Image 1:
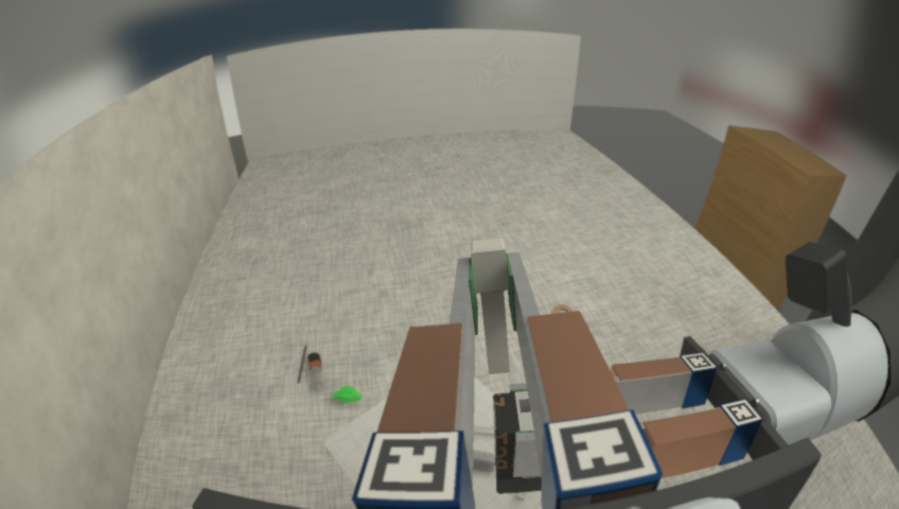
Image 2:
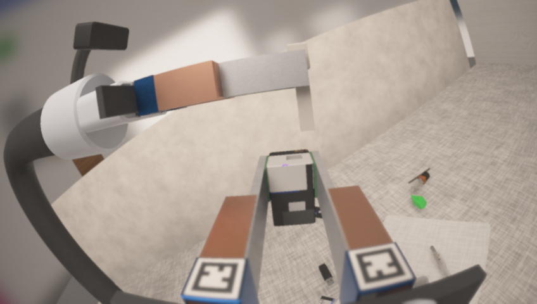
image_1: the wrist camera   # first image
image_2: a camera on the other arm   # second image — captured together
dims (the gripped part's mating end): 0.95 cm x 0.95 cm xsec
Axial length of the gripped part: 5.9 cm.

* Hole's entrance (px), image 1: [530, 404]
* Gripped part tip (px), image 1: [498, 367]
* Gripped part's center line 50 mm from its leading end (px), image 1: [489, 264]
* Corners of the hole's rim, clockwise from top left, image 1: [518, 399], [539, 397], [542, 410], [520, 412]
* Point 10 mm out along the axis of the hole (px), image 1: [530, 387]
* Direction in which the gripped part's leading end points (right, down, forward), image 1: [0.13, 0.94, 0.31]
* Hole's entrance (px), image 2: [294, 156]
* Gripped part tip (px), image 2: [307, 129]
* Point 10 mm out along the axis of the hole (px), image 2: [292, 141]
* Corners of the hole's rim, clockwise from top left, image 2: [286, 155], [300, 154], [302, 158], [286, 159]
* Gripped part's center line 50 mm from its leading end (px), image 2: [298, 57]
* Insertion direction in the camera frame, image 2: [0.11, 0.96, 0.27]
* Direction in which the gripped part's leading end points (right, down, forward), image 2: [0.14, 0.96, 0.23]
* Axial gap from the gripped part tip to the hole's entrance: 14.4 mm
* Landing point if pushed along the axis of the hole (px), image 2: [308, 149]
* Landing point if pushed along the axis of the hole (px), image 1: [499, 392]
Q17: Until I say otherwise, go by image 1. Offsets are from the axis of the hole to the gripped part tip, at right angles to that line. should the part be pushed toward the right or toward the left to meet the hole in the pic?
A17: toward the right
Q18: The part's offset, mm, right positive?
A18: -14.1 mm
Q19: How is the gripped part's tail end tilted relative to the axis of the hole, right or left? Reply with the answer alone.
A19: Left
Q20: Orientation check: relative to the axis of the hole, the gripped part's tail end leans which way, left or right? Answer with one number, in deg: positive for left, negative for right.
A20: +2
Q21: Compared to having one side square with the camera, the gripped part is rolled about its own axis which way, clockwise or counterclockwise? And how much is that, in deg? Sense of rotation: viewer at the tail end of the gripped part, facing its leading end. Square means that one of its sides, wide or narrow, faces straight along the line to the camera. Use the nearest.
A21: 0 degrees
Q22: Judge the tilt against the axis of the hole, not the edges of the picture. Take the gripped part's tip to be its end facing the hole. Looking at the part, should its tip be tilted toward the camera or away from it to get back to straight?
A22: toward
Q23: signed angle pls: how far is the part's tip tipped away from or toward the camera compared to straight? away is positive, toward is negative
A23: +2°
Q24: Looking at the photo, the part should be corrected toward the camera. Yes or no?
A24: Yes
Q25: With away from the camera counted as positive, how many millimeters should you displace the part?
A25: -10.1 mm
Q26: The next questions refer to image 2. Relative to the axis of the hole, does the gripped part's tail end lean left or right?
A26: Left
